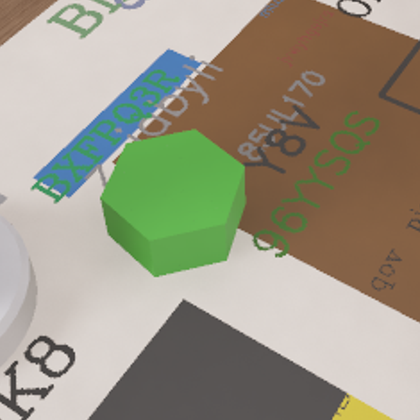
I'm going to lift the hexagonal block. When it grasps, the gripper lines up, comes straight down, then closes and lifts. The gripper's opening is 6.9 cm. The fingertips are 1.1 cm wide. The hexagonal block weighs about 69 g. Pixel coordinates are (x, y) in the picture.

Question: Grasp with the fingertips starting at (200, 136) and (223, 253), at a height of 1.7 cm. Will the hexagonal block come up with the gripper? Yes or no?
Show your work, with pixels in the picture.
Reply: Way in: clear.
The fingers overlap it by 1.1 cm from their tips.
Width at the pads: 5.6 cm
Once gripped, the pads press on it head-on.
Weight: about 69 g
Center of mass: (175, 201), 1.7 cm horizontally from the middle of where it's gripped
The pads can hold that.
Answer: Yes
